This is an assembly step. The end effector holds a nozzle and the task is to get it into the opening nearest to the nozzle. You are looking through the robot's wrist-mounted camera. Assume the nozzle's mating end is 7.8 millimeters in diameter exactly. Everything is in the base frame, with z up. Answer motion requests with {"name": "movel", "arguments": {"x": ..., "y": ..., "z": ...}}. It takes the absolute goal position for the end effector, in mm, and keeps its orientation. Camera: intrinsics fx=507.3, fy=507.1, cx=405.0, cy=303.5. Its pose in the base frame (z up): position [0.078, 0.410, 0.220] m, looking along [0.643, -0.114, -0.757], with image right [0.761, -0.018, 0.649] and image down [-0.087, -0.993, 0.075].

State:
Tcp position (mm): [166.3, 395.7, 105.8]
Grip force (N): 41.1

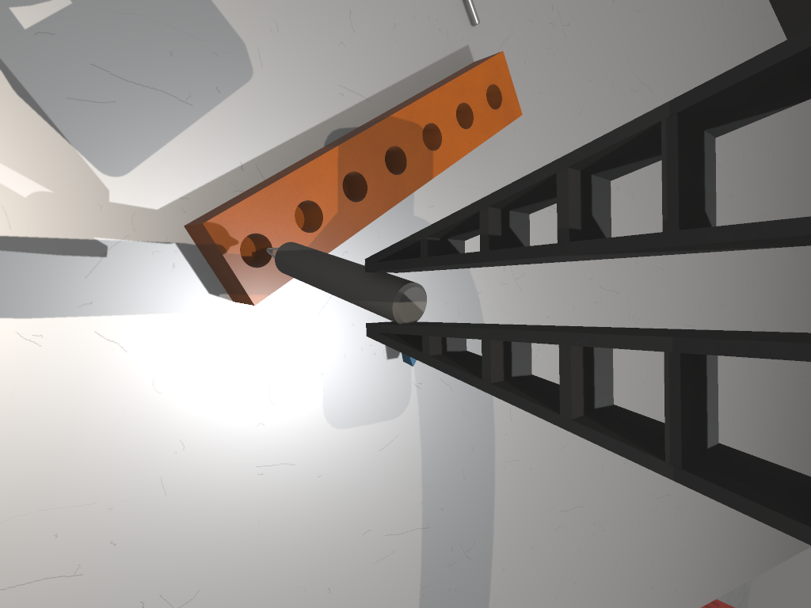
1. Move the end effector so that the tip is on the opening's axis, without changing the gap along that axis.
{"name": "movel", "arguments": {"x": 167.9, "y": 395.5, "z": 105.8}}
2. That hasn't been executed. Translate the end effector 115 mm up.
{"name": "movel", "arguments": {"x": 166.3, "y": 395.7, "z": 220.8}}
